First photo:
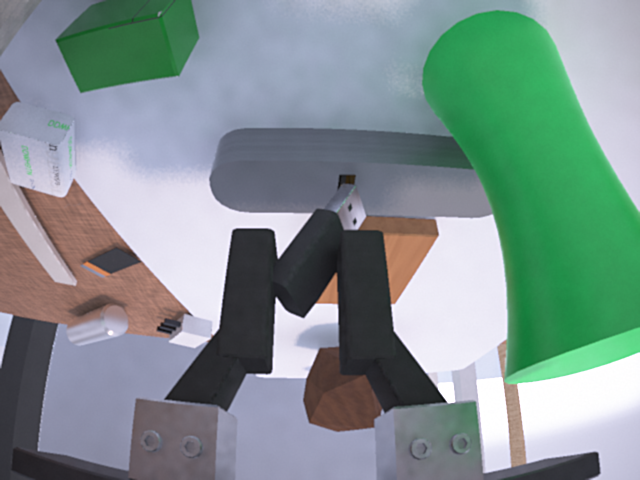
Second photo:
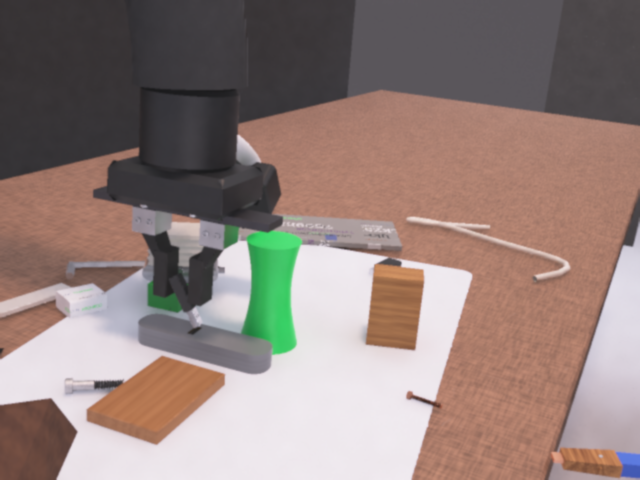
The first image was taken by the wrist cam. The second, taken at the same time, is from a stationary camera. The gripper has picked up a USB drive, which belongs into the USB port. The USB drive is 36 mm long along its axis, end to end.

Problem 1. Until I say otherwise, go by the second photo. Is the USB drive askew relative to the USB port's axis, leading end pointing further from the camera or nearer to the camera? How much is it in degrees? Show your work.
If it were straight, the USB drive would be seen about 64° from end-on
It's seen about 82° from end-on
Its back end leans 82 - 64 = 18° further from the camera, so its leading end points nearer to the camera
Answer: 18 deg nearer
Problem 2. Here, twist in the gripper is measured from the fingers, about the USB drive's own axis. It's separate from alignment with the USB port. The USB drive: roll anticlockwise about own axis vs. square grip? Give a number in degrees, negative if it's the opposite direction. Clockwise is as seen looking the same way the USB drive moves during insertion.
23
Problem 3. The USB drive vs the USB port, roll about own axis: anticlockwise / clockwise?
anticlockwise
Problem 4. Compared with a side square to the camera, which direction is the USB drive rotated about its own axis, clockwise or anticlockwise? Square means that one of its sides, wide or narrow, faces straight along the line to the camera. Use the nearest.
clockwise
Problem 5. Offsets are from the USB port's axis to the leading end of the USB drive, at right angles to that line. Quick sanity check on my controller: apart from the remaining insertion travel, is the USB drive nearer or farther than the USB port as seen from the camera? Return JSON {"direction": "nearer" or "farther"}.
{"direction": "nearer"}
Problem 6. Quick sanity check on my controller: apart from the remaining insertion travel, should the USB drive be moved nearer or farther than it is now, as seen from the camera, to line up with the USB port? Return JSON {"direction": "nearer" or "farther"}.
{"direction": "farther"}
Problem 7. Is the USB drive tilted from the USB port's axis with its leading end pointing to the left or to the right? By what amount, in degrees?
26 deg right
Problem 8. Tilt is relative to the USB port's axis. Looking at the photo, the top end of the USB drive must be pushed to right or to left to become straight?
right
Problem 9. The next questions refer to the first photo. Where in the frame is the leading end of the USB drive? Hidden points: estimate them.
(354, 200)
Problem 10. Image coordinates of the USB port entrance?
(345, 188)
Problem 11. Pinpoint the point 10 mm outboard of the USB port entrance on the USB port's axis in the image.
(347, 216)
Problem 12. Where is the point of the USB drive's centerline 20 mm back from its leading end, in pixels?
(319, 251)
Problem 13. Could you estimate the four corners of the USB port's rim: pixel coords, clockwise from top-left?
(339, 174), (356, 174), (351, 201), (335, 201)
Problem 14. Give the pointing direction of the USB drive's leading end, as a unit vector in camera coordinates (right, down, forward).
[0.50, -0.72, 0.48]
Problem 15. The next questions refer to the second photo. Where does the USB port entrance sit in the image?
(194, 330)
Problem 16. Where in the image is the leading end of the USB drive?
(198, 325)
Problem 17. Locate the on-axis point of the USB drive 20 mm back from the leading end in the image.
(185, 297)
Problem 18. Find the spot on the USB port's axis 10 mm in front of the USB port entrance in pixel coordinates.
(194, 316)
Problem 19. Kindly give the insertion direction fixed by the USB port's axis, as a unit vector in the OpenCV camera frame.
[-0.08, 0.94, 0.32]
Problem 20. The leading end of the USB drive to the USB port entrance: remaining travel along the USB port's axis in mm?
4.3 mm
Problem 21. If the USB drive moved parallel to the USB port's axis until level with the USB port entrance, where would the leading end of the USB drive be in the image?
(197, 331)
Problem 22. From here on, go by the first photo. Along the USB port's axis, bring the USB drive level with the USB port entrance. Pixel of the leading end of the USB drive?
(354, 188)
